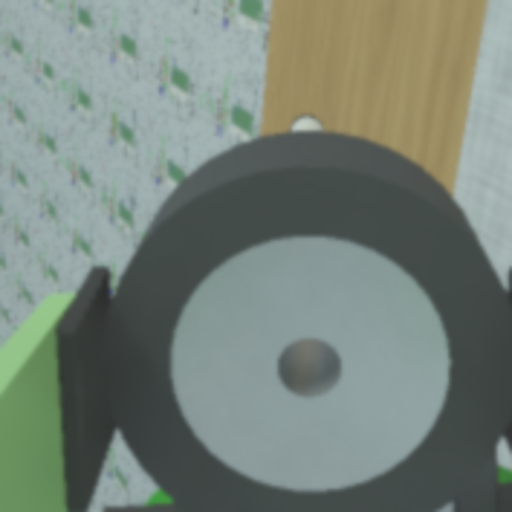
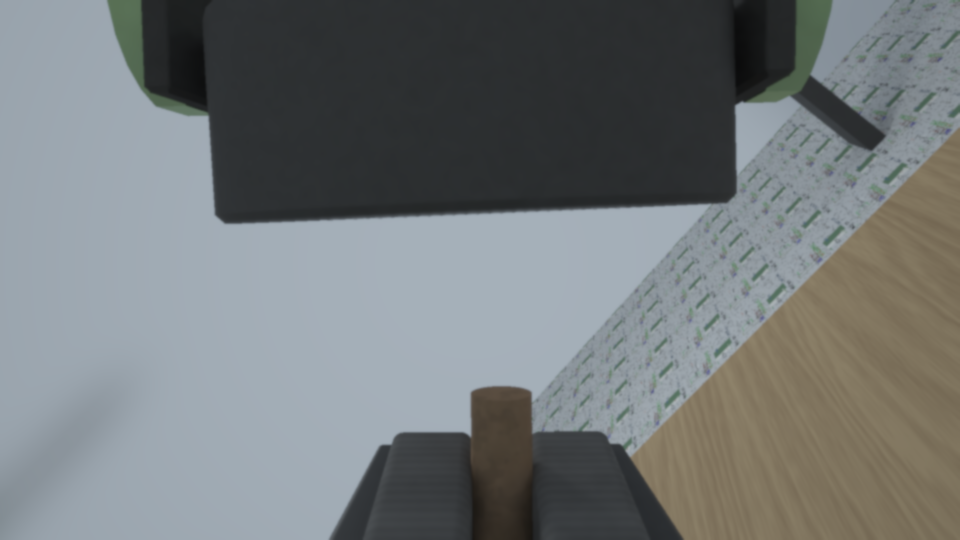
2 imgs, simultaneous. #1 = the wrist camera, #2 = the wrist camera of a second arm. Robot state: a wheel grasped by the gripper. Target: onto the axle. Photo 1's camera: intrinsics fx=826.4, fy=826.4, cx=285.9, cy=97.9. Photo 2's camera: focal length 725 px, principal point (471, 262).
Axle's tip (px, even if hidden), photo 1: (323, 291)
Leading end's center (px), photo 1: (310, 301)
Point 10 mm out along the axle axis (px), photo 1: (326, 320)
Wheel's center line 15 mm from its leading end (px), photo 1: (309, 358)
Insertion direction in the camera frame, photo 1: [0.00, -0.19, 0.98]
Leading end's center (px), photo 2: (475, 213)
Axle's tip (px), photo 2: (501, 392)
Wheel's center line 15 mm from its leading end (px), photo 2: (469, 56)
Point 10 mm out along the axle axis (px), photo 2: (500, 281)
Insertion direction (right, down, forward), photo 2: [0.01, 1.00, 0.06]
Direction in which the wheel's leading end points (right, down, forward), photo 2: [0.04, 1.00, 0.06]
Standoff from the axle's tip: 16 mm
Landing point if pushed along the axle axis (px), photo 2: (477, 378)
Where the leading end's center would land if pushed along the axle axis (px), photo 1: (307, 255)
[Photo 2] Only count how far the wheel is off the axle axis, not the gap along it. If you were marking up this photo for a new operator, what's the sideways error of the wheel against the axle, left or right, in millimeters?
Left, 2 mm
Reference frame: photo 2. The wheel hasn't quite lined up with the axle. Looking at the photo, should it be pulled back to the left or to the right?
It should be pulled back to the right.
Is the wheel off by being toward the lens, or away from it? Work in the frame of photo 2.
Away from the lens, 6 mm.
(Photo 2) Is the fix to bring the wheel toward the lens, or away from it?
Toward the lens, 6 mm.
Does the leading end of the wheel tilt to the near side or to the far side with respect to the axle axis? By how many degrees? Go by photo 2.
0°
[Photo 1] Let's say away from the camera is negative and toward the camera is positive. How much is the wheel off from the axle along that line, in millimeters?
+6 mm
